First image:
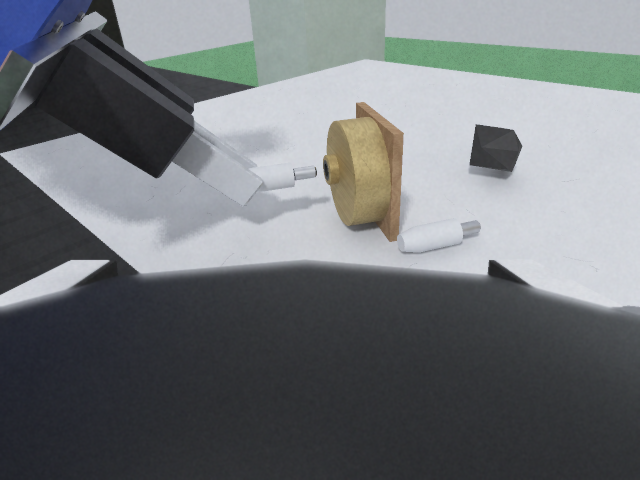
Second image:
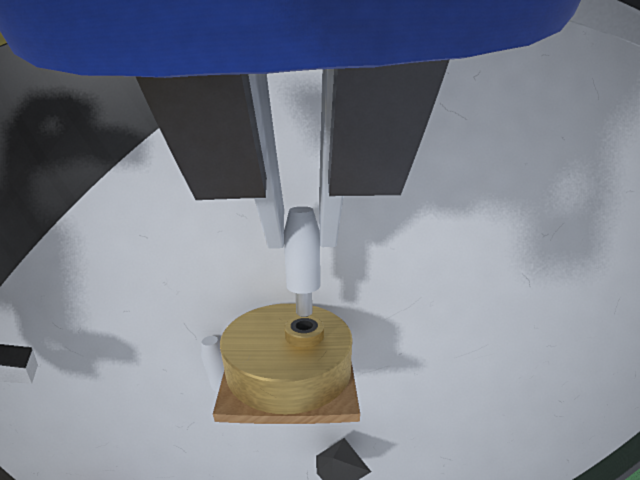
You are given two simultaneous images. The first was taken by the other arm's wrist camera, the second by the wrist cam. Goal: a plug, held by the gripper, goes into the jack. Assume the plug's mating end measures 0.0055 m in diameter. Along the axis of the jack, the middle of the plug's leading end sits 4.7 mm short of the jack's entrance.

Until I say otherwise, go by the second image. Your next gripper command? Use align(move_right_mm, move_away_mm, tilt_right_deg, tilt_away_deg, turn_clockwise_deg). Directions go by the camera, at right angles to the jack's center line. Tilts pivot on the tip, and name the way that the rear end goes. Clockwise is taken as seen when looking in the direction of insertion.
align(-0.2, 0.1, 0, 0, 0)
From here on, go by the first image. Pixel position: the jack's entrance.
(326, 170)
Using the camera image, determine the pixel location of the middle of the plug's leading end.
(316, 171)
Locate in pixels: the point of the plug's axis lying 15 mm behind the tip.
(283, 176)
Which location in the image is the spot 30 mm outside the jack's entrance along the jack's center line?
(260, 179)
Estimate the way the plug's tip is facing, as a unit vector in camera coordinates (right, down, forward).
[0.97, -0.17, 0.17]
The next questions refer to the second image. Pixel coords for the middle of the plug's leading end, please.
(304, 314)
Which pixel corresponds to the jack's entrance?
(304, 325)
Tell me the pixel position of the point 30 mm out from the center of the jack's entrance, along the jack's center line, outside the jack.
(301, 244)
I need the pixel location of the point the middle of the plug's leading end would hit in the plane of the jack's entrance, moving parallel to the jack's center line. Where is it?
(304, 325)
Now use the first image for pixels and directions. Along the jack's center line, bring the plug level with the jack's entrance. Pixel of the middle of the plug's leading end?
(326, 169)
